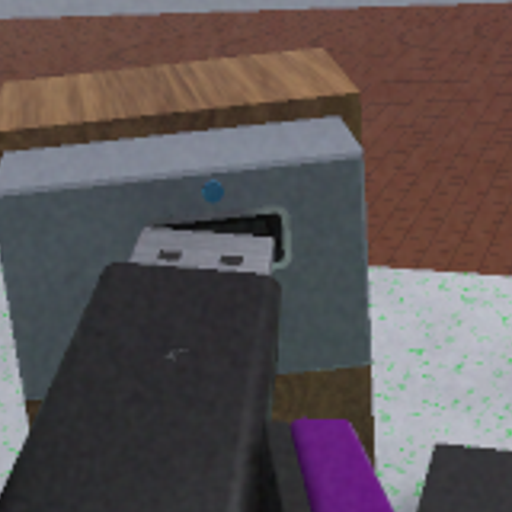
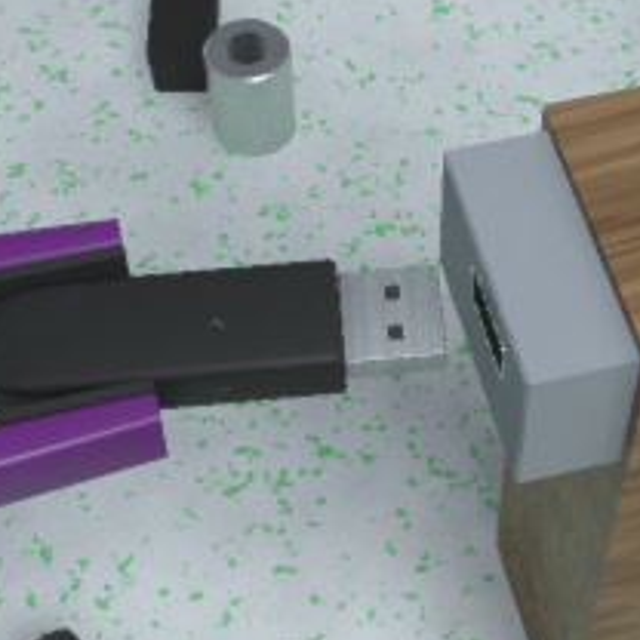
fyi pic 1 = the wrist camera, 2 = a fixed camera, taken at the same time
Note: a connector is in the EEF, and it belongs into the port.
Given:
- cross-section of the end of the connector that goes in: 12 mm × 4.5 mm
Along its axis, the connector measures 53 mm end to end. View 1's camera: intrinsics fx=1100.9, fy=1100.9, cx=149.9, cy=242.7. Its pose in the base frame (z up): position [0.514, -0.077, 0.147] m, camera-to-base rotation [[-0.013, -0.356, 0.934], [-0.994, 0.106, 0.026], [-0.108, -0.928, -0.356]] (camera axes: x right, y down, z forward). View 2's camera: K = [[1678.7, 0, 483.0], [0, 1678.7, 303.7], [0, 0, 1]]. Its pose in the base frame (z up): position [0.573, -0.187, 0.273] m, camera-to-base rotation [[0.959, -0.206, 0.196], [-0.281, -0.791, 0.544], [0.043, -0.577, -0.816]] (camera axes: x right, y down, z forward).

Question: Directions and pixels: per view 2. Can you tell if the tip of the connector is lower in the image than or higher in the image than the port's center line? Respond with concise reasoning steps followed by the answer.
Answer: Tip at x=442, y=316, port at x=487, y=321
Gap along the axis ≈ 5.2 mm
Pushed straight in, it lands at x=485, y=307
Its miss has a component of 14.2 px toward the top of the picture
Scale that way ≈ 8.38 px/mm
Offset = 14.2 / 8.38 = 1.7 mm
So: Higher
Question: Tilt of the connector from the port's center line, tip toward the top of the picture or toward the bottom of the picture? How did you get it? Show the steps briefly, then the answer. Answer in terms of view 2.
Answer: Tip at x=442, y=316
50 mm back along its center line: x=16, y=354
If it were straight, that would be at x=15, y=408
The difference has a component of 54.0 px toward the top of the picture
At about 8.71 px/mm, that's 54.0 / 8.71 = 6.2 mm
Its rear end leans asin(6.2 / 50) = 7° that way, so its tip points toward the bottom of the picture
So: Down
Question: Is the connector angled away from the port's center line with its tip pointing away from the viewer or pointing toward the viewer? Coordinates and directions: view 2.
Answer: Toward
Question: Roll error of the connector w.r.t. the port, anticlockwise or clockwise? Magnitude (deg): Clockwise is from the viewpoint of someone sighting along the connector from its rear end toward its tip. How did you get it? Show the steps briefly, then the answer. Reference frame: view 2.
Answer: Across its tip, its midline runs from x=437, y=272 to x=447, y=362
Matched to the port, that would run from x=438, y=276 to x=447, y=359
So it's rolled about 7° clockwise
So: Clockwise, 7 degrees
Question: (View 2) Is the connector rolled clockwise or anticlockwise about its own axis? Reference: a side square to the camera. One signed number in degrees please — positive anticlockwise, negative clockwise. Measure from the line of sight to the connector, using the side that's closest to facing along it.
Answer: +27
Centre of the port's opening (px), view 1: x=217, y=243
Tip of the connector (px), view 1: x=206, y=253
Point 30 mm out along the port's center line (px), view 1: x=247, y=397
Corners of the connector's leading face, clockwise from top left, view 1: x=141, y=226, x=274, y=236, x=271, y=281, x=141, y=270
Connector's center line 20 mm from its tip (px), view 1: x=176, y=366
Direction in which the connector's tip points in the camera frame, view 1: [0.16, -0.41, 0.90]
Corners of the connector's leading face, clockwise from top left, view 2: x=437, y=263, x=447, y=353, x=447, y=370, x=438, y=281
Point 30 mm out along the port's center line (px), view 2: x=239, y=375
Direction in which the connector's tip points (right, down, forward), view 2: [0.99, -0.09, 0.06]
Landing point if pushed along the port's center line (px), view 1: x=203, y=233
